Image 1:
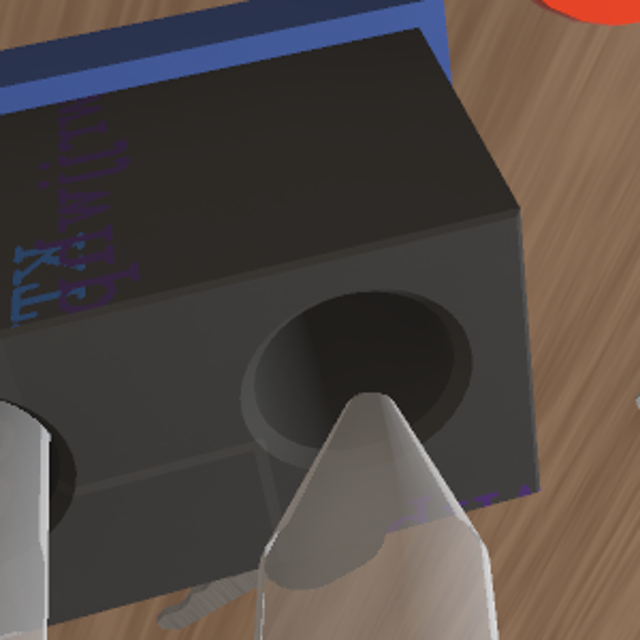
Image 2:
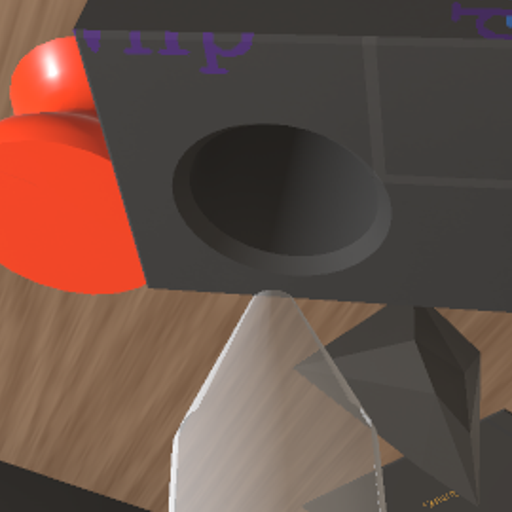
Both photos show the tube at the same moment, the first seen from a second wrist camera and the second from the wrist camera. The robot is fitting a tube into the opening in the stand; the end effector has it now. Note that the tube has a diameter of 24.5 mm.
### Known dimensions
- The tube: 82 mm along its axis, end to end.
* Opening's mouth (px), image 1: [358, 383]
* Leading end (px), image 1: [370, 409]
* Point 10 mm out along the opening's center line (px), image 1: [375, 438]
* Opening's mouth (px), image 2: [280, 204]
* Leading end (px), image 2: [272, 305]
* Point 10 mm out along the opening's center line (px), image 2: [267, 260]
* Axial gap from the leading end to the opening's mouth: 11.9 mm
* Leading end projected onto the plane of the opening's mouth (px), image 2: [287, 237]
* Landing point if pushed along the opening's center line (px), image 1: [351, 344]

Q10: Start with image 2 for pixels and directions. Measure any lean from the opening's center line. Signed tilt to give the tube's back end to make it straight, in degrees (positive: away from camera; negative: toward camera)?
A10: +7°

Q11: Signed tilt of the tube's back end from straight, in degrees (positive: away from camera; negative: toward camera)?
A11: -7°

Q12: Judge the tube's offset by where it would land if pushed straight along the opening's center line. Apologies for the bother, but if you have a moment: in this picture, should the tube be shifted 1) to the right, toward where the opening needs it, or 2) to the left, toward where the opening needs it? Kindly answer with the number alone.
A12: 2

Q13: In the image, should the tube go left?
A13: Yes

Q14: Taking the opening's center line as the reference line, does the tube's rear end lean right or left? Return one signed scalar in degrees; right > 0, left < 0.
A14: 10

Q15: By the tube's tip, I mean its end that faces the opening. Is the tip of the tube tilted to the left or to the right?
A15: The tip is tilted to the left.

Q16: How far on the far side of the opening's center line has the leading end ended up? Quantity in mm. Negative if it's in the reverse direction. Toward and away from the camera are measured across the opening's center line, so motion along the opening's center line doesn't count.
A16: 6.7
